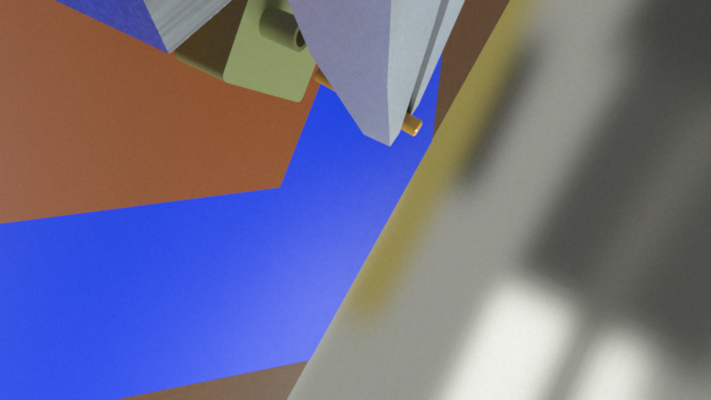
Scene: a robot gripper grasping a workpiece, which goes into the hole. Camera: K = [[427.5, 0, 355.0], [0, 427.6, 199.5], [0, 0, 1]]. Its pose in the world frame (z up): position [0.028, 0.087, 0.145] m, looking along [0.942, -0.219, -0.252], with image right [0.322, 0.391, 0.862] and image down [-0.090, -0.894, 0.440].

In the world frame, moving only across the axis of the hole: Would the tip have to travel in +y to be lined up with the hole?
yes
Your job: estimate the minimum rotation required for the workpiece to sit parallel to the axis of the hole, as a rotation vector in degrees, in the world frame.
[-6, -7, 0]
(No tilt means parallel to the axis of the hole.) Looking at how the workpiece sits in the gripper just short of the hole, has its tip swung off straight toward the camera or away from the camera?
Its tip has swung 6° toward the camera.
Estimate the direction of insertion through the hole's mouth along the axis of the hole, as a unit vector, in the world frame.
[0.00, 0.00, -1.00]
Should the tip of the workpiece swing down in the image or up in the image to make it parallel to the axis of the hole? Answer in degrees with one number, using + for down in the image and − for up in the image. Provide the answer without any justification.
6
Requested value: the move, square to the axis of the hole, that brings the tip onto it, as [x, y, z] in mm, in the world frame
[-4.0, 7.5, 0.0]
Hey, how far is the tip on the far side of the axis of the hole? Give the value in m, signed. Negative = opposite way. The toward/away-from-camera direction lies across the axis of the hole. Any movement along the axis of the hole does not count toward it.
0.0036
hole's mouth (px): (302, 36)
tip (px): (318, 72)
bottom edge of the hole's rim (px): (298, 47)
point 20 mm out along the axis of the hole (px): (362, 61)
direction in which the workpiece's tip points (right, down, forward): [-0.85, -0.51, 0.12]
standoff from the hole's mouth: 0.0068 m
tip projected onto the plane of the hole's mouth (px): (299, 64)
